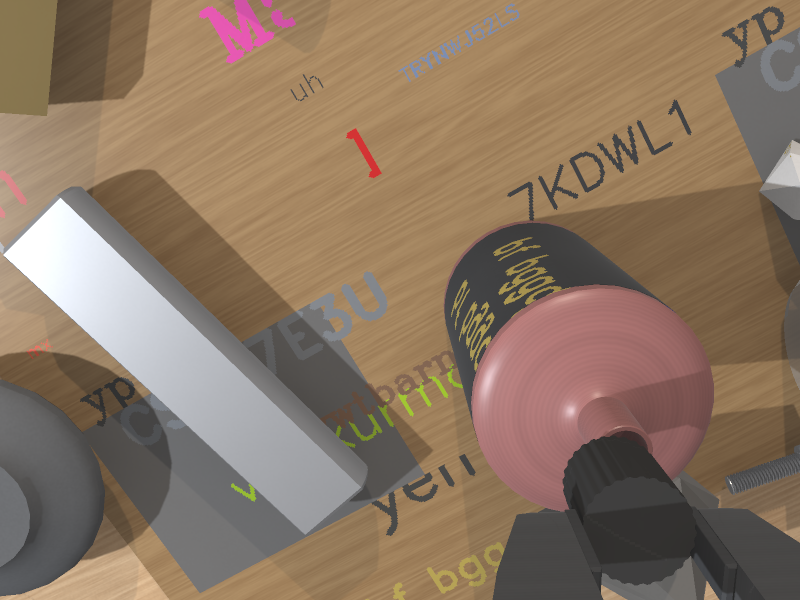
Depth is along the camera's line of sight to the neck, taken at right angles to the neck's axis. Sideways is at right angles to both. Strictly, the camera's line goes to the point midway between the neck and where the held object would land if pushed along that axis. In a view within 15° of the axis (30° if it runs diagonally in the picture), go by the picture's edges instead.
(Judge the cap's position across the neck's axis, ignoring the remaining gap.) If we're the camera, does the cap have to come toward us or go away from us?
toward us

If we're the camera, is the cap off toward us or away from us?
away from us

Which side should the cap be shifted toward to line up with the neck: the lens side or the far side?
the lens side

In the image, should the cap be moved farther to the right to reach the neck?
Yes

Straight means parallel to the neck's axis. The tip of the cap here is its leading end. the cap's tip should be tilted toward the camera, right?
yes

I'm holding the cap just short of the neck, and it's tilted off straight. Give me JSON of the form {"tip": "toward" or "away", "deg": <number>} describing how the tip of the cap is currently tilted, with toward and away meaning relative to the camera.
{"tip": "away", "deg": 10}
